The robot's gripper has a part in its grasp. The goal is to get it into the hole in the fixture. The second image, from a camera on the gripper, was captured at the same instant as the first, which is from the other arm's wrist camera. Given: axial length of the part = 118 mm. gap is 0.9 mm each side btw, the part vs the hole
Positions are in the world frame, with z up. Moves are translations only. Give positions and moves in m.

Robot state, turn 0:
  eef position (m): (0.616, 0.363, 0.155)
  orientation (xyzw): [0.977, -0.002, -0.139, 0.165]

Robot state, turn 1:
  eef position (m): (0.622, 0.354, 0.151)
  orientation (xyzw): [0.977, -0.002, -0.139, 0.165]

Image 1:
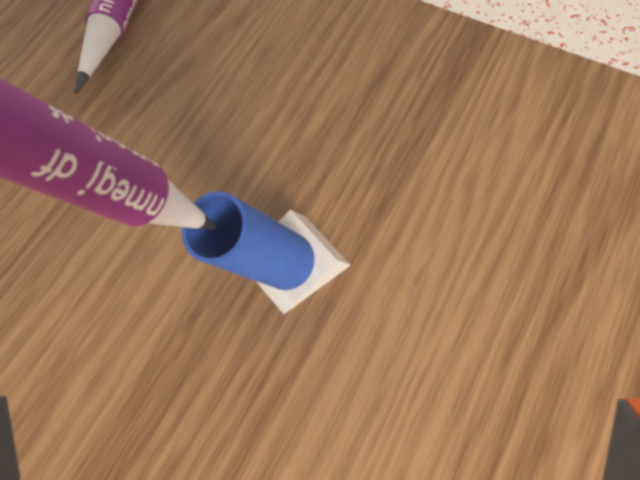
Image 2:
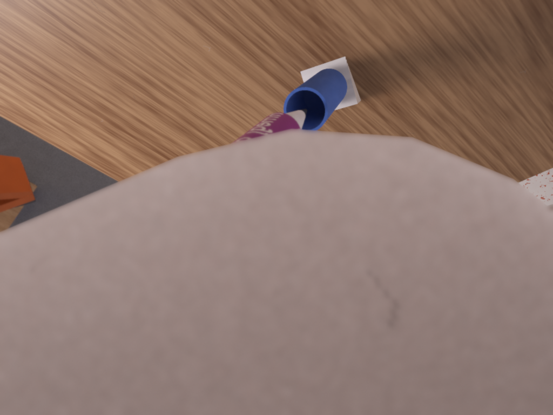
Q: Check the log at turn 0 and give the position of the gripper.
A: (0.616, 0.363, 0.155)
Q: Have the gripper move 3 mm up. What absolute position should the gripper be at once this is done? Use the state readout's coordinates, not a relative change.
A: (0.622, 0.354, 0.154)
